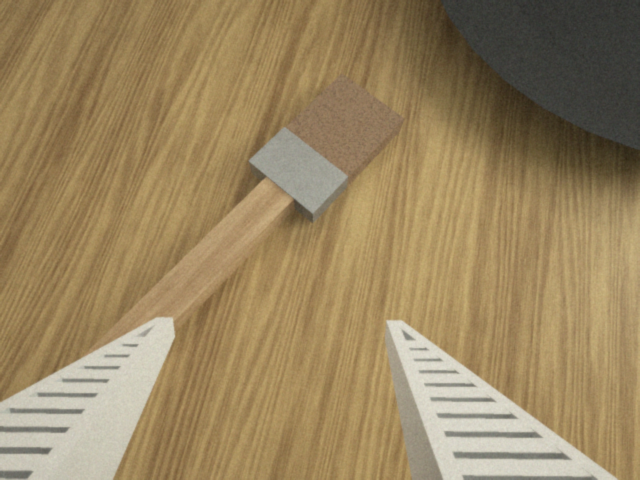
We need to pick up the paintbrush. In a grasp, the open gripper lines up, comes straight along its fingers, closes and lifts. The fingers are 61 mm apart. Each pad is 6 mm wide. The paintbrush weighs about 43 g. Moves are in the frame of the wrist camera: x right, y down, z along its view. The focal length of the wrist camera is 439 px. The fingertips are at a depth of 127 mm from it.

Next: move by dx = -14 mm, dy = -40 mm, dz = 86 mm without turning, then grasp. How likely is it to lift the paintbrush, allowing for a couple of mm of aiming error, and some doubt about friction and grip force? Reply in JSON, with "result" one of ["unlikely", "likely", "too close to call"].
{"result": "unlikely"}

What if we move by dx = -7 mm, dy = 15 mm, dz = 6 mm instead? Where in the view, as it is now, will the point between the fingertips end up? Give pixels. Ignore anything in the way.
(259, 374)

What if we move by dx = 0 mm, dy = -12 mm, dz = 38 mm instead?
(289, 274)

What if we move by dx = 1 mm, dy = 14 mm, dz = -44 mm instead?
(265, 449)

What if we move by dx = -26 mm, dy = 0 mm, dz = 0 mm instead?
(188, 328)

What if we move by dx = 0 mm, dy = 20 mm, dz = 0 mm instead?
(279, 398)

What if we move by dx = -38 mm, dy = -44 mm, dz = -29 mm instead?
(96, 155)

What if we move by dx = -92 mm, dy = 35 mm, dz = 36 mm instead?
(41, 402)

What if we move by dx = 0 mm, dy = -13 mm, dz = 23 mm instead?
(285, 277)
